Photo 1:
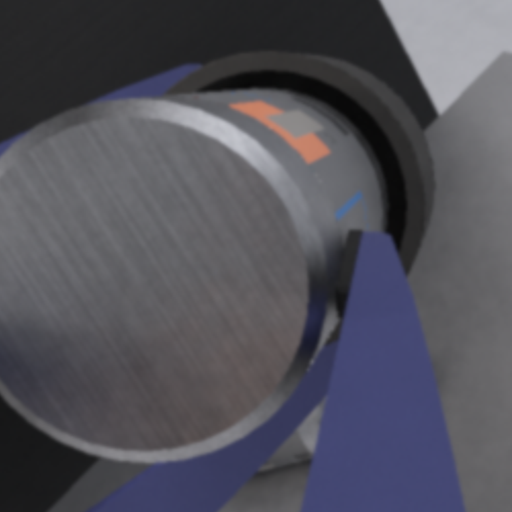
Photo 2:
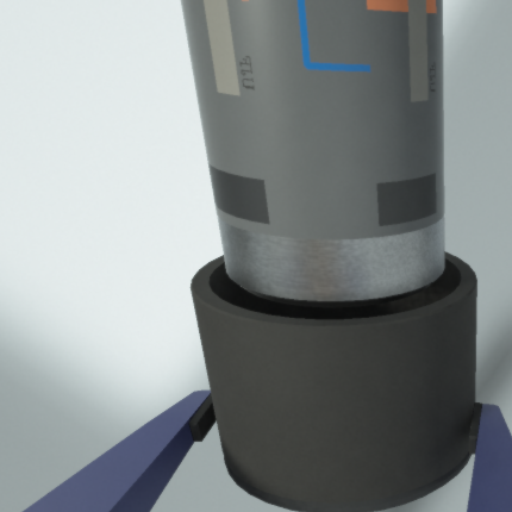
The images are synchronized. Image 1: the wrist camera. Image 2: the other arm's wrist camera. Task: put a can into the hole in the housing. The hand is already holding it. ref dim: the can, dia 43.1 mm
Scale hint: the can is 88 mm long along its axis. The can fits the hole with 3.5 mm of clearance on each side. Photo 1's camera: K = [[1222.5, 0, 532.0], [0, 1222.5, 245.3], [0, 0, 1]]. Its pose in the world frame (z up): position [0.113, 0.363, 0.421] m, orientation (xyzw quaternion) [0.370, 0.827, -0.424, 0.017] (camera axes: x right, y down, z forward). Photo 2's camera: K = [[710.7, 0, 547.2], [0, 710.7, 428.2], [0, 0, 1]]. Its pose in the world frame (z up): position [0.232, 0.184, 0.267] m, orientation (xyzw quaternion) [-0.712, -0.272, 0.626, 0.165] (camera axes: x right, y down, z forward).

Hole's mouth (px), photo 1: [272, 205]
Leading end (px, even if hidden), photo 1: [272, 205]
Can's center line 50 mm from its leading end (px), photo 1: [212, 242]
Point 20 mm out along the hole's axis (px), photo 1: [252, 217]
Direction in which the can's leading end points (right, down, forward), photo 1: [-0.03, -0.14, 0.99]
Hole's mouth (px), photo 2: [340, 273]
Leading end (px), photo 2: [340, 273]
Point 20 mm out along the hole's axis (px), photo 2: [331, 173]
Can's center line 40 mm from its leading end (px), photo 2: [321, 57]
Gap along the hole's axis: 0.2 mm
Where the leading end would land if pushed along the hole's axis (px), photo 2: [340, 273]
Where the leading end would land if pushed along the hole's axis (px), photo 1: [272, 205]

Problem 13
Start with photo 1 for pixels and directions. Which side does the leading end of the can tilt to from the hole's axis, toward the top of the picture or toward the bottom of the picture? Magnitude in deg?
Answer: 0°

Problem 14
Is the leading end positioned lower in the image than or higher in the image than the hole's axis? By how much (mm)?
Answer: 0.0 mm

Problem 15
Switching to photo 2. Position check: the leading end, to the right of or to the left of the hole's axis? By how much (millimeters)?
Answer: 0.0 mm

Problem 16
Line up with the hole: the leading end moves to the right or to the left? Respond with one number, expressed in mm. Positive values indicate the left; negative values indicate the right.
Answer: 0.0
